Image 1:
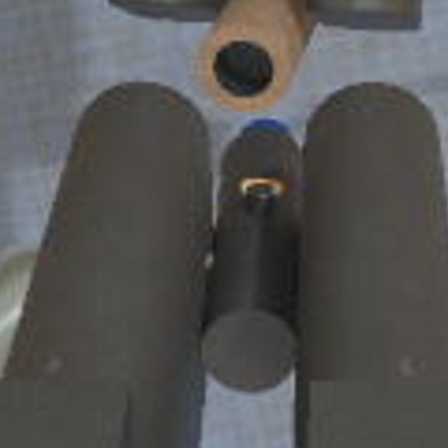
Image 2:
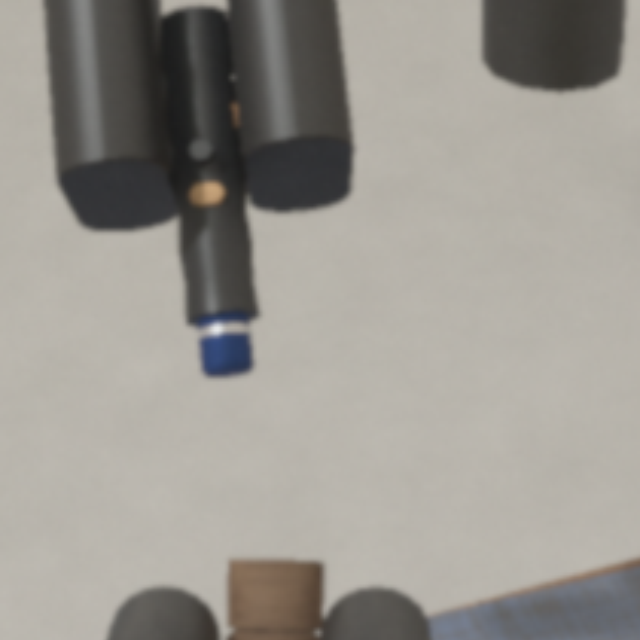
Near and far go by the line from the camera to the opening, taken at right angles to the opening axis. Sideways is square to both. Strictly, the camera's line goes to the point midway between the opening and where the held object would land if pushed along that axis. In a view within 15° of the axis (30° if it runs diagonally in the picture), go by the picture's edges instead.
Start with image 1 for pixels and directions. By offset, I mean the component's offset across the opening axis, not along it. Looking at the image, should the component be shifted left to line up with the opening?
Yes
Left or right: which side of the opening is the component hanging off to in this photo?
right
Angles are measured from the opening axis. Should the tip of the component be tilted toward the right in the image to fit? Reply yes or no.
yes
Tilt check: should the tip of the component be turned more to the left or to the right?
right
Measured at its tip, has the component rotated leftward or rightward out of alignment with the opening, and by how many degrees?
Leftward, 7.4°
